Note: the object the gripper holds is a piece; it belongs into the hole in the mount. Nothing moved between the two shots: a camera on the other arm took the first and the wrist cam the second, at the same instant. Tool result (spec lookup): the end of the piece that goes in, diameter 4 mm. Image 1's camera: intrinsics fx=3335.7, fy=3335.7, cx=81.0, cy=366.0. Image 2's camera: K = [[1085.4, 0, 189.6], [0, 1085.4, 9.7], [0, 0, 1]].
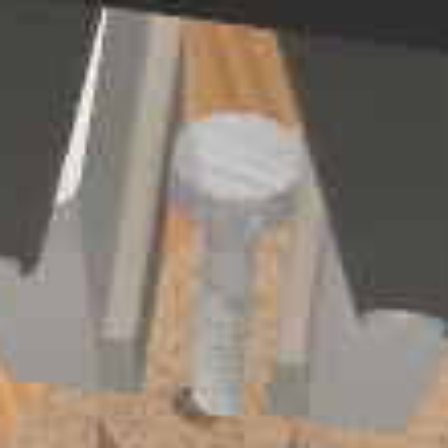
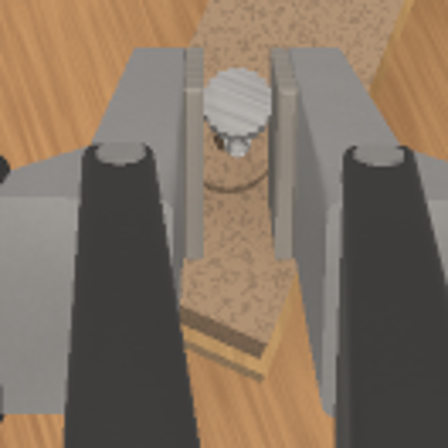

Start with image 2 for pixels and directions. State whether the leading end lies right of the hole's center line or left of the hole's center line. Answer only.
Right

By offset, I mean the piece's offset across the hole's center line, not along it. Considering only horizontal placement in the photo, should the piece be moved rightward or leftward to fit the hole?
It should be moved leftward.

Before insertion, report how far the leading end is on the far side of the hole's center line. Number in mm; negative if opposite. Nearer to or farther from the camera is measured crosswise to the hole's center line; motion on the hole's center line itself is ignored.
-1.4

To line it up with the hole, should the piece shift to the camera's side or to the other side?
the other side

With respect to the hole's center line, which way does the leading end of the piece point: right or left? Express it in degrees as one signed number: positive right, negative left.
1

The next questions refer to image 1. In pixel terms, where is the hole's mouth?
(200, 404)

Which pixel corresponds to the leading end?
(218, 399)

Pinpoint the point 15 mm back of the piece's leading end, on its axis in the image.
(230, 250)

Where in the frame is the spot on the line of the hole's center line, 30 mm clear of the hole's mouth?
(235, 93)

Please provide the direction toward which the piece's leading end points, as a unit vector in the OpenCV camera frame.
[-0.03, 0.72, 0.70]

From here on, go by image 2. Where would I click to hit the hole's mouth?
(228, 139)

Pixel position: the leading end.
(237, 145)

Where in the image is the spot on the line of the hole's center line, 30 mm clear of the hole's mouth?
(232, 77)

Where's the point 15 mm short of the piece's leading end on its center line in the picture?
(237, 119)

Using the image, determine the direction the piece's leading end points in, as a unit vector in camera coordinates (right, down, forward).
[0.04, 0.36, 0.93]

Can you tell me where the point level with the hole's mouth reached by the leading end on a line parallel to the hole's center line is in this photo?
(237, 148)

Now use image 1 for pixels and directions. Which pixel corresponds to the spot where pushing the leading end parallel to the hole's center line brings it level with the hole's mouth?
(216, 421)

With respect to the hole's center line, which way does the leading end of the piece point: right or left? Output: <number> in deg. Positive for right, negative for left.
2
